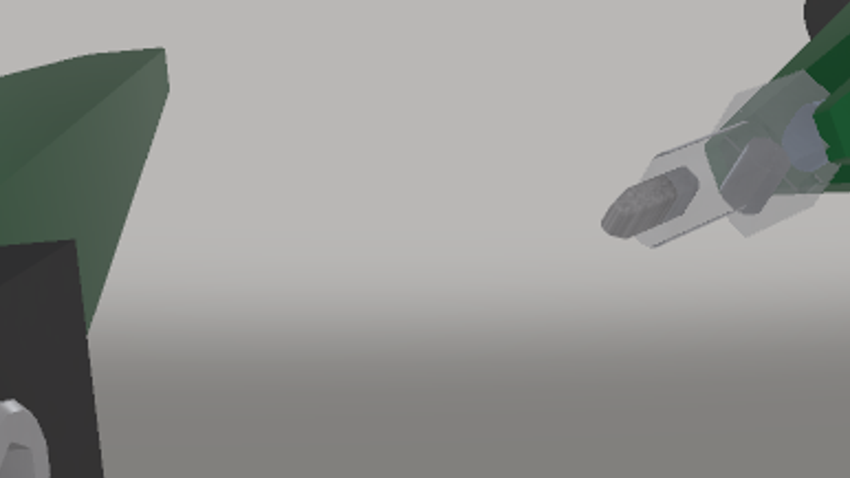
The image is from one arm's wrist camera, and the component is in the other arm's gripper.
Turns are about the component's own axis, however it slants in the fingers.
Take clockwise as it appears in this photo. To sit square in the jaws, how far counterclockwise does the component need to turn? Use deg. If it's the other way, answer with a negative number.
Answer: -31

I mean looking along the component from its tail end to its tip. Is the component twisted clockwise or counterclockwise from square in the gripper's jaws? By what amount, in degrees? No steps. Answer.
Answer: Clockwise, 31 degrees

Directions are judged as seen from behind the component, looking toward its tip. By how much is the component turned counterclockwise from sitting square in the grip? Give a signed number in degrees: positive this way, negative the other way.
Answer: -31
